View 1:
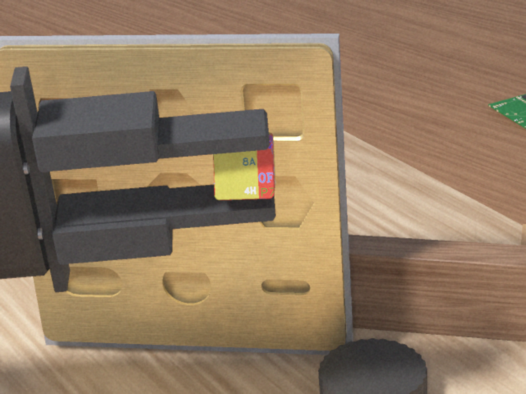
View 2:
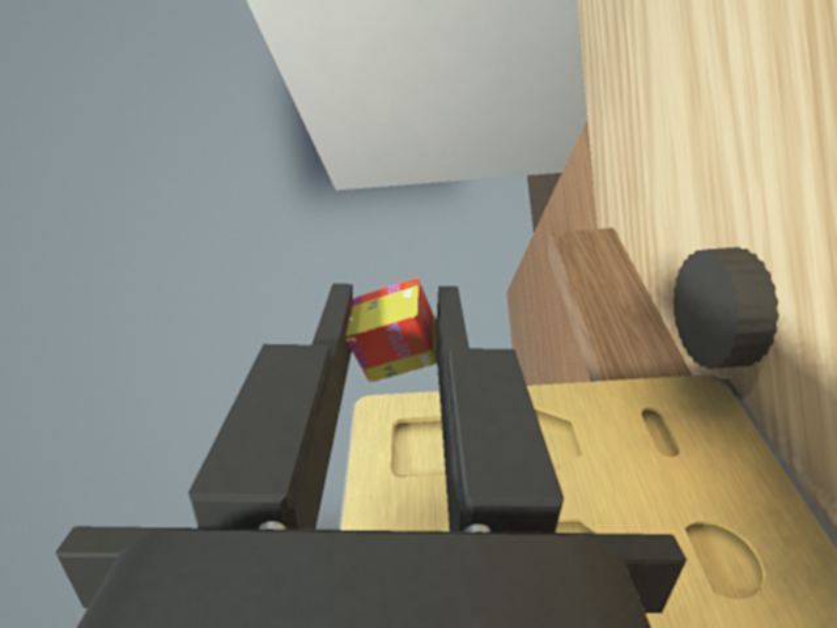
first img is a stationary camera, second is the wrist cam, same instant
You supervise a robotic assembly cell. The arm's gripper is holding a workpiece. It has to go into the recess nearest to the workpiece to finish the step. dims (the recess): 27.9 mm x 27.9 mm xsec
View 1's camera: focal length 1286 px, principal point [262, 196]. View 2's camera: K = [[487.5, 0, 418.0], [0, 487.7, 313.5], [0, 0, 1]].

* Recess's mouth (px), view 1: [272, 112]
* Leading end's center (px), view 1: [245, 161]
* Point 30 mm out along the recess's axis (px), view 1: [262, 139]
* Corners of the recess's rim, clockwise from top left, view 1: [242, 85], [299, 85], [303, 138], [246, 138]
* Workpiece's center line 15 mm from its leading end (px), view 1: [244, 167]
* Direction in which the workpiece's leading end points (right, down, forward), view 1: [0.04, -0.22, 0.98]
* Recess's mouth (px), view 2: [425, 444]
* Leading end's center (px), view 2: [404, 351]
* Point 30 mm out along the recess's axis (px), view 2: [420, 399]
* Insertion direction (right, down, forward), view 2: [0.08, 0.77, 0.64]
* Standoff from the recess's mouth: 59.1 mm
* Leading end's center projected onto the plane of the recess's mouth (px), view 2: [417, 450]
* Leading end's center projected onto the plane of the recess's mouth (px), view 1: [266, 105]
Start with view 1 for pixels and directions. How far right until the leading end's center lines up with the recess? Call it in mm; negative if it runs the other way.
3.8
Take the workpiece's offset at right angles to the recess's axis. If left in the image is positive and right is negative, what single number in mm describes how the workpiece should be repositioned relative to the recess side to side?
-3.8 mm
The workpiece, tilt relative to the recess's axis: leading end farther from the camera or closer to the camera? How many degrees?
17.8° farther
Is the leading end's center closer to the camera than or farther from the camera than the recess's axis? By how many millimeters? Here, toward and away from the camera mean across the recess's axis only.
2.2 mm closer
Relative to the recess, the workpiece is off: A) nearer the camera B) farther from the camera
A
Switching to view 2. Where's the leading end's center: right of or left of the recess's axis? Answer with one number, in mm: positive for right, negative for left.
-3.7
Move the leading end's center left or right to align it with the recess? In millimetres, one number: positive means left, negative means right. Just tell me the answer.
-3.7
